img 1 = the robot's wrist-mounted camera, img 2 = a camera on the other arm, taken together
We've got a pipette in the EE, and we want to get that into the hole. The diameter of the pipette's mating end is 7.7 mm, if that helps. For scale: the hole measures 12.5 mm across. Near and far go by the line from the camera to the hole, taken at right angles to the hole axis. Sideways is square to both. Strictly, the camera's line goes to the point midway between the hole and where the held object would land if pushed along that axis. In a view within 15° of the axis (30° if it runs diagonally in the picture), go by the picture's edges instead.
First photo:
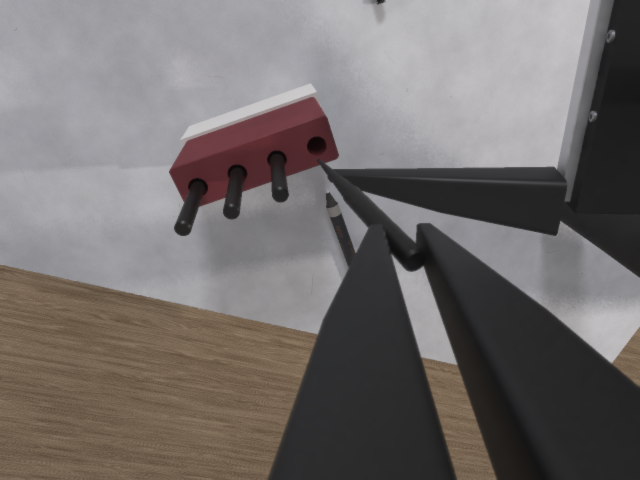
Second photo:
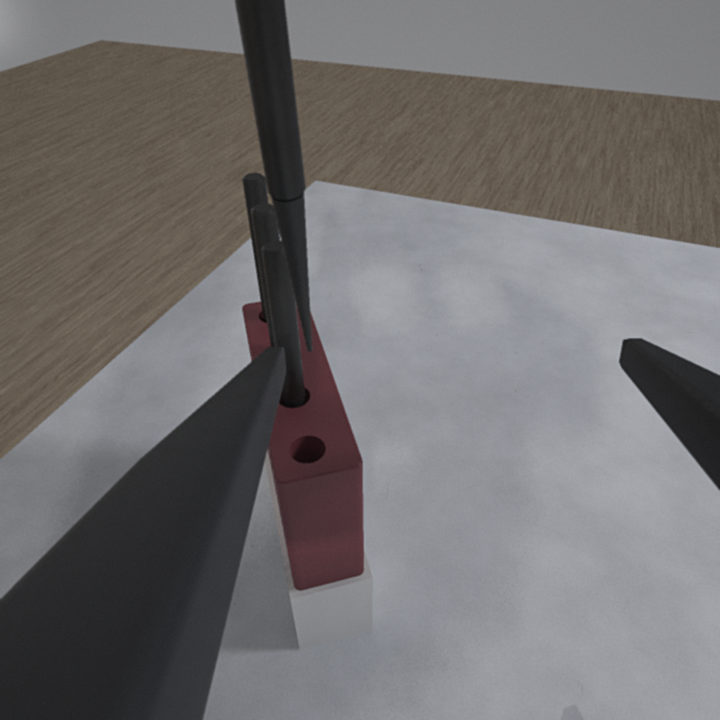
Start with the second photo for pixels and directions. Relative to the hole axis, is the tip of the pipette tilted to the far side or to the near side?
far side
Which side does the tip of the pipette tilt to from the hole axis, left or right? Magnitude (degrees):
right, 2.1 degrees
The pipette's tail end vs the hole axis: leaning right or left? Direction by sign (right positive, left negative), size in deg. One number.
-2.1
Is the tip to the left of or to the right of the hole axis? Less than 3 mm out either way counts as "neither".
right
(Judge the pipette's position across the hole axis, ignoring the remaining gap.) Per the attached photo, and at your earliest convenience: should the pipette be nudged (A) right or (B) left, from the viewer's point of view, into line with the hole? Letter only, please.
B
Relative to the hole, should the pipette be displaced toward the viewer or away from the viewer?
Toward the viewer
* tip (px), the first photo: [318, 159]
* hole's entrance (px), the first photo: [316, 146]
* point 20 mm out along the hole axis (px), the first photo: [320, 154]
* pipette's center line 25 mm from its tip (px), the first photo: [331, 173]
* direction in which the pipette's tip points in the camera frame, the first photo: [-0.28, -0.43, 0.86]
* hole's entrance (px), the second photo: [307, 449]
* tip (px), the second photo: [309, 350]
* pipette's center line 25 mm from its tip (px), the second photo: [301, 288]
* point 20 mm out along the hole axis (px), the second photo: [303, 408]
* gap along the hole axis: 41 mm
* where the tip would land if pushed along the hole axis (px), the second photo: [318, 441]
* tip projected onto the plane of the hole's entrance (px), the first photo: [311, 141]
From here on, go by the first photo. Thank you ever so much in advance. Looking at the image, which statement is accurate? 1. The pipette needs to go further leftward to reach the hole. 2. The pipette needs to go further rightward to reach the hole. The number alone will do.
2
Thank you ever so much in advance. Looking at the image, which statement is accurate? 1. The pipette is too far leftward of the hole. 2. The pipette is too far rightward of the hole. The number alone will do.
1
